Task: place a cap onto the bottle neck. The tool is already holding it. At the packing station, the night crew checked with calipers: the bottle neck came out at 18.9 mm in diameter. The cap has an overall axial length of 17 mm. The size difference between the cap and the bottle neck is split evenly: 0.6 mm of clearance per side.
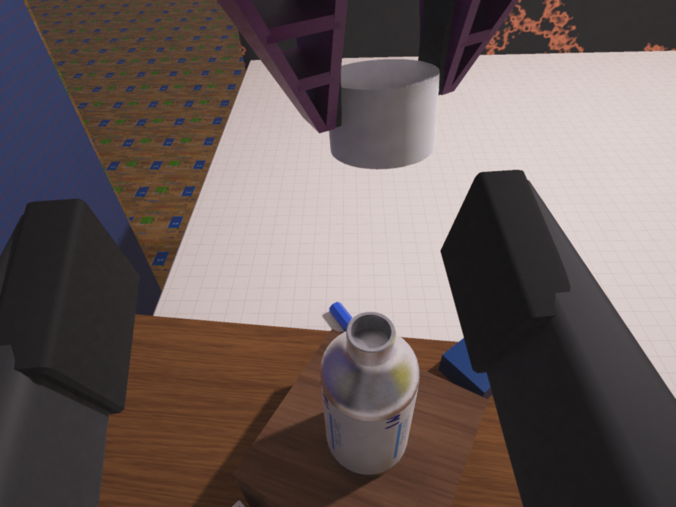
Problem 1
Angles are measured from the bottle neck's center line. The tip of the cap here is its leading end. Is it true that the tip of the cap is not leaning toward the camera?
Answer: No

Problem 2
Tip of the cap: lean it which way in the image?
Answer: Left

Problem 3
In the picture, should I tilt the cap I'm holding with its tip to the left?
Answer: Yes

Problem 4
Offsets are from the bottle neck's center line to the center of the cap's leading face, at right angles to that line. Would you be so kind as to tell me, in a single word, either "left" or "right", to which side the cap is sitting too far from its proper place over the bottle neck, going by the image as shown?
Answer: right

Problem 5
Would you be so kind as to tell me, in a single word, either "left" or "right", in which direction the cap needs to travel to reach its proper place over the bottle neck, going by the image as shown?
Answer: left

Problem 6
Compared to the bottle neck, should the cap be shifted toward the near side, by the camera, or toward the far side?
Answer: Toward the far side, 5.0 mm.

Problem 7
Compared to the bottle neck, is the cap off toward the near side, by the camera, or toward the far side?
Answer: Toward the near side, 5.0 mm.
